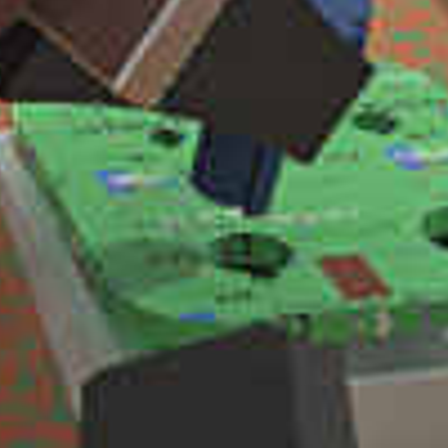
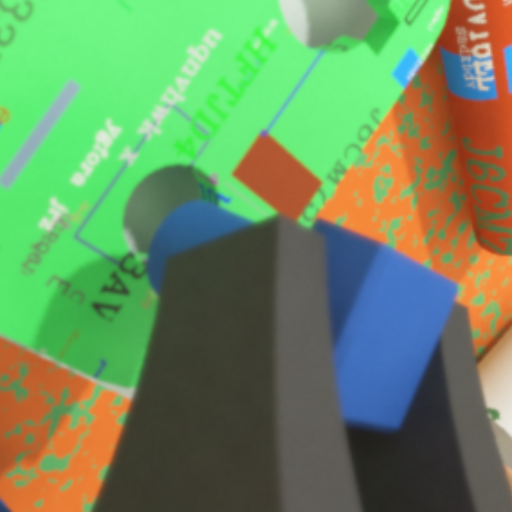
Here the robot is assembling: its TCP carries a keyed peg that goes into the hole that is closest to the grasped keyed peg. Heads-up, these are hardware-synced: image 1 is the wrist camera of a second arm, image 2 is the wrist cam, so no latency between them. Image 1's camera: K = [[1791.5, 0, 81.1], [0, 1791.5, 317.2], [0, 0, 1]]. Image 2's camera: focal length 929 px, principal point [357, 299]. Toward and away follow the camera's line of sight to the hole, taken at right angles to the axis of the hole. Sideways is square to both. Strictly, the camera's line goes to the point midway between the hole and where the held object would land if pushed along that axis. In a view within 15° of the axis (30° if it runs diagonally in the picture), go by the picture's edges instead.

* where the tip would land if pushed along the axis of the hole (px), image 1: [227, 247]
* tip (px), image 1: [231, 184]

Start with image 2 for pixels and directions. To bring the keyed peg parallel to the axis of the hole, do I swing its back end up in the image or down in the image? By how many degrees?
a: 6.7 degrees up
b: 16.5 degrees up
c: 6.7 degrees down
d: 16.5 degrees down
c

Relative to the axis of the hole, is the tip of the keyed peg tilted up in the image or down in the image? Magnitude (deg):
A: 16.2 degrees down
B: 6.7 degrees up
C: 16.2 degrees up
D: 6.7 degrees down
D
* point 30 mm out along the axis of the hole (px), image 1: [260, 77]

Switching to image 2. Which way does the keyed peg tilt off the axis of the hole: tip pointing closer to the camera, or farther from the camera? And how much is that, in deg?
11.3 degrees closer
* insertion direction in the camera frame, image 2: [-0.62, -0.37, 0.69]
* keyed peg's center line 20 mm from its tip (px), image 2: [305, 307]
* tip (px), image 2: [189, 252]
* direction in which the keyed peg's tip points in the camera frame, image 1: [-0.18, 0.78, 0.60]
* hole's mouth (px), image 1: [248, 252]

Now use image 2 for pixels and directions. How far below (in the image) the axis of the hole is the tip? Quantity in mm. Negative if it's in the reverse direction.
2.7

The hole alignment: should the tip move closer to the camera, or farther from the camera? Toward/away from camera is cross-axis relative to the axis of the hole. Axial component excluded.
farther

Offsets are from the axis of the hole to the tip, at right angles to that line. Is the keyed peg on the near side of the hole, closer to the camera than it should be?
Yes

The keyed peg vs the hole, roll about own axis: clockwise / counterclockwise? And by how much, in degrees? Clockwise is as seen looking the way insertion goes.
9.7 degrees counterclockwise

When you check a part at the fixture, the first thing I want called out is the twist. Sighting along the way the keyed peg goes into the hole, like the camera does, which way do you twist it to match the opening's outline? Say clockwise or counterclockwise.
clockwise
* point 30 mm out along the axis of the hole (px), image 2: [297, 297]
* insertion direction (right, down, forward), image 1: [-0.02, 0.88, 0.48]
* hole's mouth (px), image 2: [173, 216]
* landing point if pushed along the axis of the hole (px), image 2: [148, 224]
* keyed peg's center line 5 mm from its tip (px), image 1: [238, 158]

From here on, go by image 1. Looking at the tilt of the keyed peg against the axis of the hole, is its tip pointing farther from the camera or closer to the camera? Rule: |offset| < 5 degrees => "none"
farther

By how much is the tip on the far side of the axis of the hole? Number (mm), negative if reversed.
1.4
